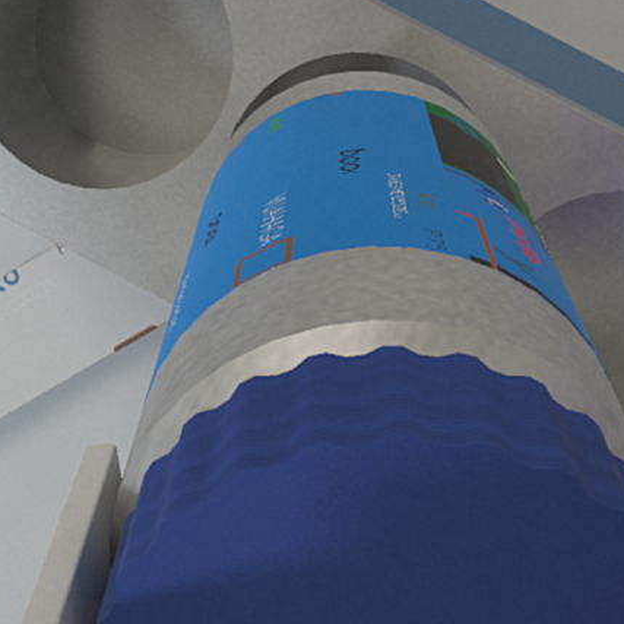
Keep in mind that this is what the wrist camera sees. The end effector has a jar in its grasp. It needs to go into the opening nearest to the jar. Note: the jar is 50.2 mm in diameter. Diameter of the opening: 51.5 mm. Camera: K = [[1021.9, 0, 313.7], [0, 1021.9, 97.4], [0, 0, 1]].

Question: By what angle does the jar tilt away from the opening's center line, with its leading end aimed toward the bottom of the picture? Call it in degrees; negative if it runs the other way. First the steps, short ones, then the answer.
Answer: Leading end at (360, 215)
50 mm back along its center line: (373, 389)
If it were straight, that would be at (346, 314)
The difference has a component of 77.0 px toward the bottom of the picture
At about 8.32 px/mm, that's 77.0 / 8.32 = 9.3 mm
Its tail end leans asin(9.3 / 50) = 11° that way, so its leading end points toward the top of the picture
Answer: -11
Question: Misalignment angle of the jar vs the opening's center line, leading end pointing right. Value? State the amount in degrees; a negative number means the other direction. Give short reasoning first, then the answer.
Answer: Leading end at (360, 215)
50 mm back along its center line: (373, 389)
If it were straight, that would be at (346, 314)
The difference has a component of 26.8 px right
At about 8.63 px/mm, that's 26.8 / 8.63 = 3.1 mm
Its tail end leans asin(3.1 / 50) = 4° that way, so its leading end points left
Answer: -4
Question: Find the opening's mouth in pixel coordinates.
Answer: (357, 190)
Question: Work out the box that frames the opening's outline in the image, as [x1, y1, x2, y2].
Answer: [221, 52, 496, 323]
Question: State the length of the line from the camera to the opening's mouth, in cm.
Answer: 19.1 cm
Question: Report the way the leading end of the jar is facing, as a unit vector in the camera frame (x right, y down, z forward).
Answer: [0.01, -0.30, 0.96]
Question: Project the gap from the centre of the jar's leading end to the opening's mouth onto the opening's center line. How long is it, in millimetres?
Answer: Hard to tell from nearly end-on: probably 18 to 38 mm. A look from the side would help.
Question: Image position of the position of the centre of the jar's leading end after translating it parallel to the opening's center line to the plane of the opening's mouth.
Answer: (364, 187)
